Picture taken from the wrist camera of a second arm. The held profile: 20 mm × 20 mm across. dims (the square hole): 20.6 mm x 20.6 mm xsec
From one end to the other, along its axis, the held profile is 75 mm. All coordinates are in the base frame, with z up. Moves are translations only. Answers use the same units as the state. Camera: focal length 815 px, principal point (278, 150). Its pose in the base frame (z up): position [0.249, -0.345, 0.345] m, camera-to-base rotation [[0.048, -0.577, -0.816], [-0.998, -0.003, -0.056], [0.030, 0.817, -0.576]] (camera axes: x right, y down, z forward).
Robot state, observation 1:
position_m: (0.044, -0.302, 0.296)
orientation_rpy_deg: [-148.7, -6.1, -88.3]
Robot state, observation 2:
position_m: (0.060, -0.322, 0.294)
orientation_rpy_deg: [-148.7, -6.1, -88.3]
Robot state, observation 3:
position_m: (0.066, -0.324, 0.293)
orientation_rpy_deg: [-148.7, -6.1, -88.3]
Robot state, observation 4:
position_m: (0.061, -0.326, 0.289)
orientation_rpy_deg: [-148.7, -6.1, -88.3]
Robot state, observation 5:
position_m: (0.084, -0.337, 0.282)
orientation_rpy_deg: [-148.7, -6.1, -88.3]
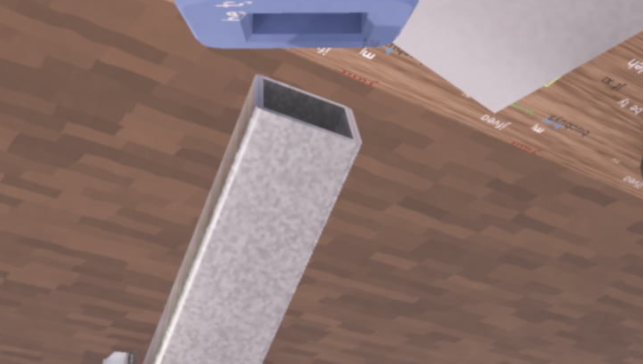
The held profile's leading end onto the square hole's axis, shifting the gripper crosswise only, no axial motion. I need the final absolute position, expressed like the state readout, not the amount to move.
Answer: (0.089, -0.337, 0.285)
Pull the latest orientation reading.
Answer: [-148.7, -6.1, -88.3]
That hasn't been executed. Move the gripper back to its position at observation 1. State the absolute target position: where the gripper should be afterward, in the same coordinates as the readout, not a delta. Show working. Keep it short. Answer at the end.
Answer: Now at (0.084, -0.337, 0.282)
Move by (-0.040, 0.035, 0.014)
x: 0.084 - 0.040 = 0.044
y: -0.337 + 0.035 = -0.302
z: 0.282 + 0.014 = 0.296
=> (0.044, -0.302, 0.296)
